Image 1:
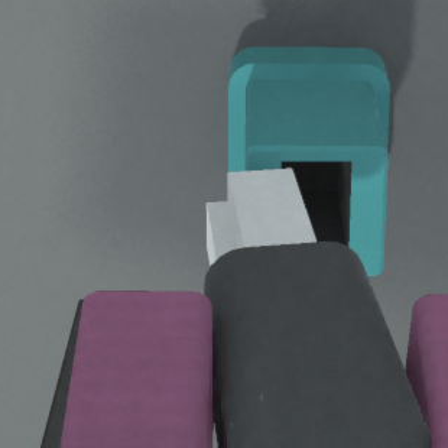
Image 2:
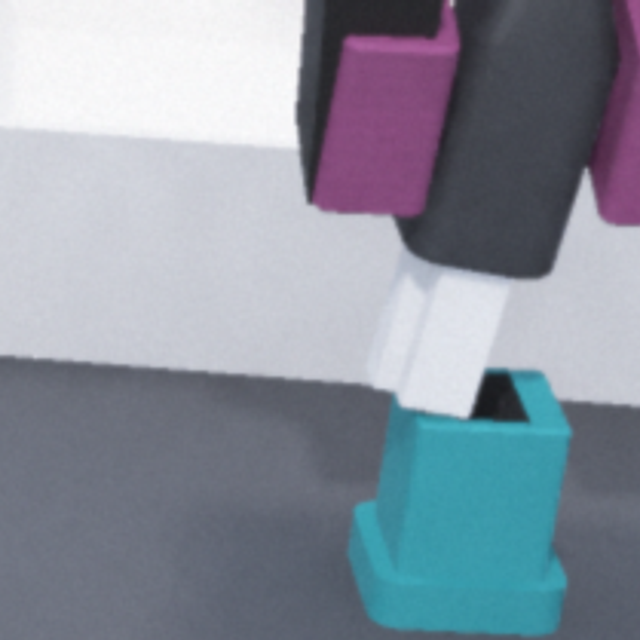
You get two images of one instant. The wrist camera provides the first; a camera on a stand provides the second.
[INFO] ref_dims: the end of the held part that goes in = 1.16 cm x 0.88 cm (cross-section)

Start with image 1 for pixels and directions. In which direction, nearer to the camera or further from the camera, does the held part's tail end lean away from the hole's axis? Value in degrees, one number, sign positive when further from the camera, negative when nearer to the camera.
1
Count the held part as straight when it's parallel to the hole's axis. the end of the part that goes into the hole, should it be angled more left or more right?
right
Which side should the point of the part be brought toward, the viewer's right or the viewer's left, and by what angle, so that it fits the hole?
The viewer's right, 8°
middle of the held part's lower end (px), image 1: (259, 219)
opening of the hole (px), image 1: (315, 214)
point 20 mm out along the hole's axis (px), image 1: (327, 340)
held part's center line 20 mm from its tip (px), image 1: (292, 346)
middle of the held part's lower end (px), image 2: (424, 389)
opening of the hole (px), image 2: (483, 396)
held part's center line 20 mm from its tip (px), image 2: (484, 197)
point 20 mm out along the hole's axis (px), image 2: (515, 201)
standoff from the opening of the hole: 0.6 mm
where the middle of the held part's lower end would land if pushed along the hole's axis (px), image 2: (423, 394)
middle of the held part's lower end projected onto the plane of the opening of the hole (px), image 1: (259, 216)
